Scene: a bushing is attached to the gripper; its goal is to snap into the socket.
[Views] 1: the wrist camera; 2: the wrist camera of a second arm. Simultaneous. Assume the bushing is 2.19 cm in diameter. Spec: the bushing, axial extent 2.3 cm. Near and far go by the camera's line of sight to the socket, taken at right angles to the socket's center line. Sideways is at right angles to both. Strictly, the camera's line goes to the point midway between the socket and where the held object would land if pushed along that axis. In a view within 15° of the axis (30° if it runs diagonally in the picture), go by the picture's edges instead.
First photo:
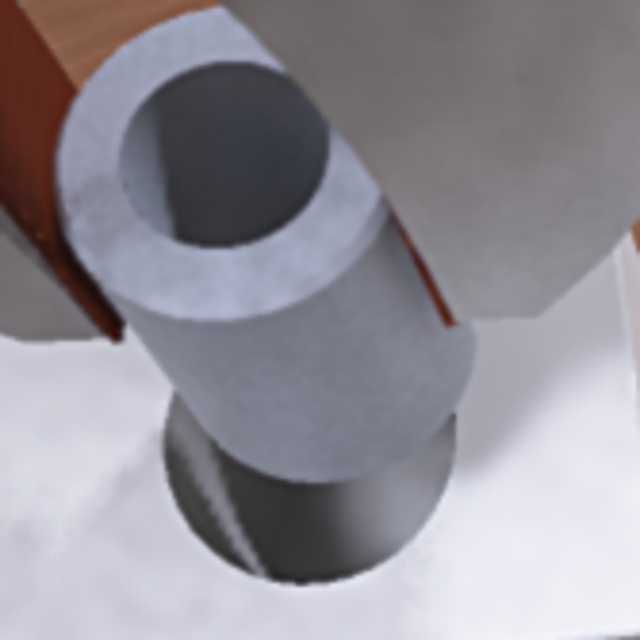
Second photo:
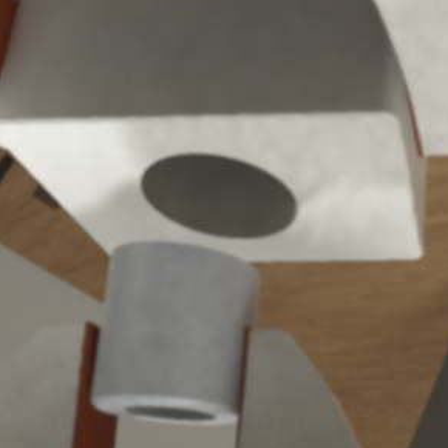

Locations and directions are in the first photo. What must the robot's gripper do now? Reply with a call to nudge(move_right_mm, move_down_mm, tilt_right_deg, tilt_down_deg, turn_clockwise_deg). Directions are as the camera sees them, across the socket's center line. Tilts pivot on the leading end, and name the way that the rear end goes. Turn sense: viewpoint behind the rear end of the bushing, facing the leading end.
nudge(-4.7, 3.6, -1, 8, 0)
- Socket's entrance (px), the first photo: (309, 439)
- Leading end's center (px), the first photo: (328, 344)
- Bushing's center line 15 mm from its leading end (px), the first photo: (264, 227)
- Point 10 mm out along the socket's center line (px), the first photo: (265, 394)
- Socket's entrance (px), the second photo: (221, 200)
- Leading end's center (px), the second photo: (188, 268)
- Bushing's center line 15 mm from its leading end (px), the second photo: (177, 361)
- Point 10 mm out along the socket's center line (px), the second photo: (214, 256)
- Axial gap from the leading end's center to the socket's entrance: 10.3 mm
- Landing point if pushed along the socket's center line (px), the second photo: (196, 211)
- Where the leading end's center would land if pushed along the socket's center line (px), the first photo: (368, 393)

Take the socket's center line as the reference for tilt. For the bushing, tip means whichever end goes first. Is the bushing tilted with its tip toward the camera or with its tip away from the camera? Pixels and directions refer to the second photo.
It's tilted 8° with its tip toward the camera.

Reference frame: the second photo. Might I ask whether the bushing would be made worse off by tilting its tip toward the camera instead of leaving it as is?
Yes

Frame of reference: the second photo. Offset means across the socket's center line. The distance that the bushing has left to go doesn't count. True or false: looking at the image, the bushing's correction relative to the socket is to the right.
True
